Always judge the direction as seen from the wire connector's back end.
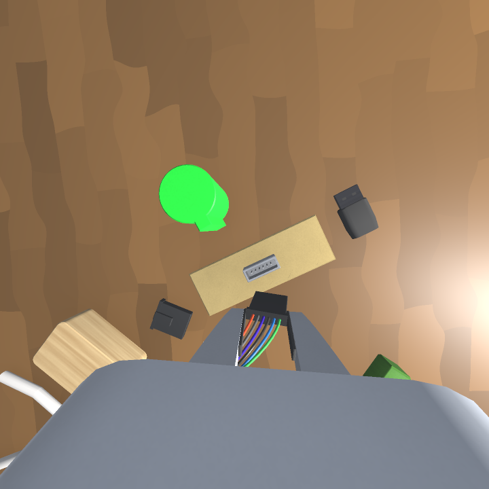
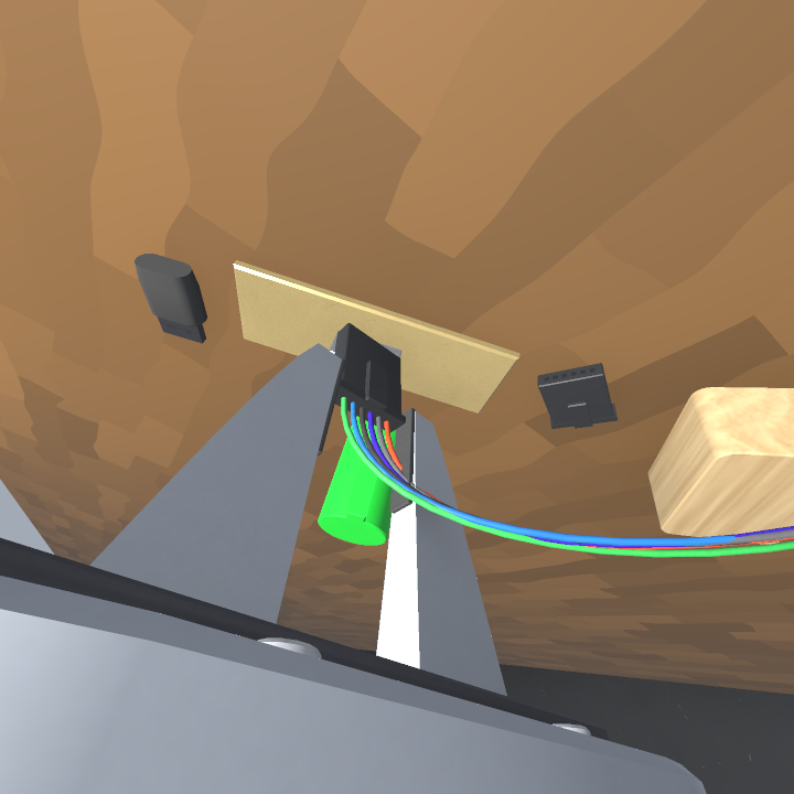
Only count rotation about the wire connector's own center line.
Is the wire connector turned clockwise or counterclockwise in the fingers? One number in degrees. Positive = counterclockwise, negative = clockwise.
-2
